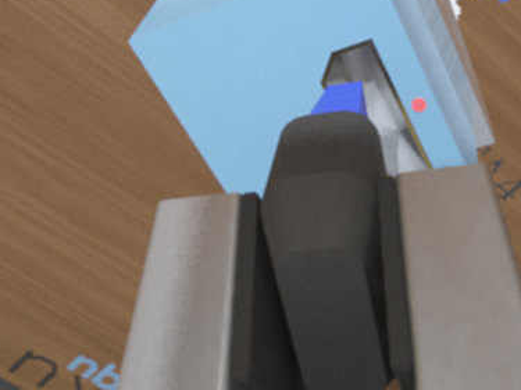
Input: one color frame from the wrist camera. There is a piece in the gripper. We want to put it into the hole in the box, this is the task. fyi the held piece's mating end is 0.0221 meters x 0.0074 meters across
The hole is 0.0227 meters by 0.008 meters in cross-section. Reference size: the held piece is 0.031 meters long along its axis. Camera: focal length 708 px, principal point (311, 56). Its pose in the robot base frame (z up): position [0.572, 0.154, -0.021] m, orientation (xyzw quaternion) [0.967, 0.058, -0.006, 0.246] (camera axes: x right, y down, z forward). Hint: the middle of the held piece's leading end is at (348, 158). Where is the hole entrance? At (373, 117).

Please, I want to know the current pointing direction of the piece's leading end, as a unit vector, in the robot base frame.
[0.07, -0.10, -0.99]
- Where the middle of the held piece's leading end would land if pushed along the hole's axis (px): (352, 125)
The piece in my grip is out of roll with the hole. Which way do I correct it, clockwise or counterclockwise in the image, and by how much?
Counterclockwise, by 13°.
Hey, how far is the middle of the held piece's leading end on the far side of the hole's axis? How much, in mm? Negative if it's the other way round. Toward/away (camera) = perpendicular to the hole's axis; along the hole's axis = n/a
2
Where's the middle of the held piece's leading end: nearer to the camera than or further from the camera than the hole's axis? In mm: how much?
Further, 2 mm
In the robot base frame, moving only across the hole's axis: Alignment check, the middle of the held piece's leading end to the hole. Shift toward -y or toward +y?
+y
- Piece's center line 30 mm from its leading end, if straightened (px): (326, 350)
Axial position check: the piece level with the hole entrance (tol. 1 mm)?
No
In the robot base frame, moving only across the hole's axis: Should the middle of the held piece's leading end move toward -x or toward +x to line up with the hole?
+x
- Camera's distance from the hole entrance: 10.1 cm
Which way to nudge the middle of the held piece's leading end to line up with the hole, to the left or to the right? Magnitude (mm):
Right, 3 mm
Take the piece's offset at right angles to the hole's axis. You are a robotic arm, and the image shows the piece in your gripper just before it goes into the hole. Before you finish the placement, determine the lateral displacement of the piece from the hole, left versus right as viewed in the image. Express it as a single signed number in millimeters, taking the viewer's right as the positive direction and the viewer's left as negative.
-3 mm
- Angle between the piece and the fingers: 28 deg
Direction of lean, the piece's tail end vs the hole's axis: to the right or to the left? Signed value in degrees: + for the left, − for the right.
-1
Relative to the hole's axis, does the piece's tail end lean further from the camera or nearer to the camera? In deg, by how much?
Nearer, 8 deg
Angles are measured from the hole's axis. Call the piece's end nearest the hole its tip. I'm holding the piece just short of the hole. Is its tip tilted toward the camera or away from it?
Away from the camera.
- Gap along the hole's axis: 8 mm
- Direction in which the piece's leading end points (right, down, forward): [0.10, -0.38, 0.92]
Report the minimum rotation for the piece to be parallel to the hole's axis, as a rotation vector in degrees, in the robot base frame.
[8, 0, 1]
